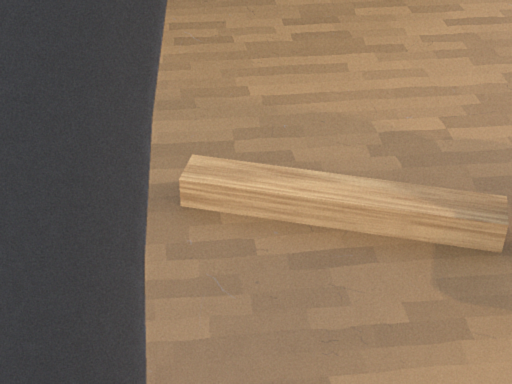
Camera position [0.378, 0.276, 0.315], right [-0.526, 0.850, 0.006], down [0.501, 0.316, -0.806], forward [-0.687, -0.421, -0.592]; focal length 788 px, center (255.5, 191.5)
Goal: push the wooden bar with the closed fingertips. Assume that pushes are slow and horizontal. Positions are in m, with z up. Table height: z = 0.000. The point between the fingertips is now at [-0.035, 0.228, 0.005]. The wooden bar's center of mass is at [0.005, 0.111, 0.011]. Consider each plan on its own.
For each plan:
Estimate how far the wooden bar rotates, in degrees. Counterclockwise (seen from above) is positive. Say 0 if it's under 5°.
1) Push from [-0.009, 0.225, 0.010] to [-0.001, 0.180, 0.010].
0
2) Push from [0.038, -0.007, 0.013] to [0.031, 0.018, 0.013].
0
